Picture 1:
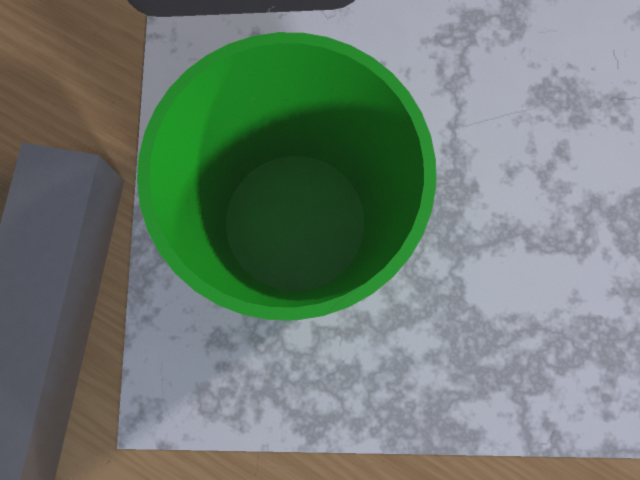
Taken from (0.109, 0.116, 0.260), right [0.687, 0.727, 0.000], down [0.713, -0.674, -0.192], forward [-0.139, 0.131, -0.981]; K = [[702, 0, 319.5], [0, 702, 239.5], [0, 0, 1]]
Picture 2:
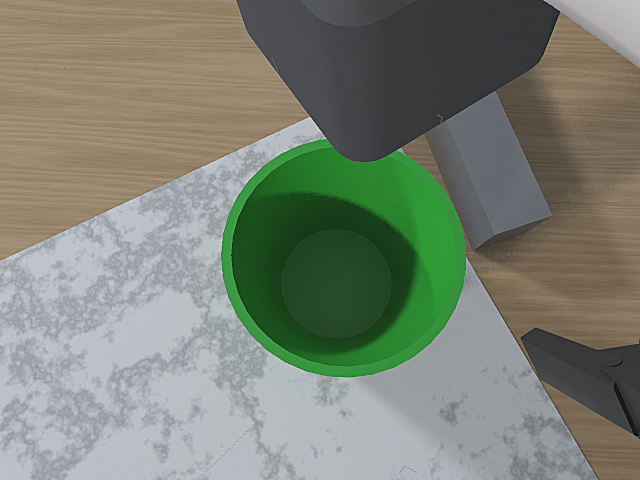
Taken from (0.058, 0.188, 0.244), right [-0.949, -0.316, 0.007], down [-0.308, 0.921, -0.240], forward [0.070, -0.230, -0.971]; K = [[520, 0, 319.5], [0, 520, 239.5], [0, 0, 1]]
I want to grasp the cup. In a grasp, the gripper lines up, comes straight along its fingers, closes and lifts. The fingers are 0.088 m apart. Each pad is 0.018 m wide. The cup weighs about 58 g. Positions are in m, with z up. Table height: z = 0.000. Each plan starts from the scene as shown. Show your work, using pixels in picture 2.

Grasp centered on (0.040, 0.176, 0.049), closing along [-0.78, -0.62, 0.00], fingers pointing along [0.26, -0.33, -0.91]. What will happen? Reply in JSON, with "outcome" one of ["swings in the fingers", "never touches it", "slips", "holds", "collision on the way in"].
Open fingertips: (261, 398) and (483, 313)
Their height above the table: 0.049 m
Way in: clear.
The fingers overlap it by 0.022 m from their tips.
They meet a corner or a slope.
That's too steep for friction to hold.
Answer: {"outcome": "slips"}

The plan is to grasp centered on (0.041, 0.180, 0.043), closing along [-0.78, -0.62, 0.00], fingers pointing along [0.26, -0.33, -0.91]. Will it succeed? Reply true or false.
Open fingertips: (254, 405) and (471, 322)
Their height above the table: 0.043 m
Way in: clear.
The fingers overlap it by 0.027 m from their tips.
They meet a corner or a slope.
That's too steep for friction to hold.
Answer: false
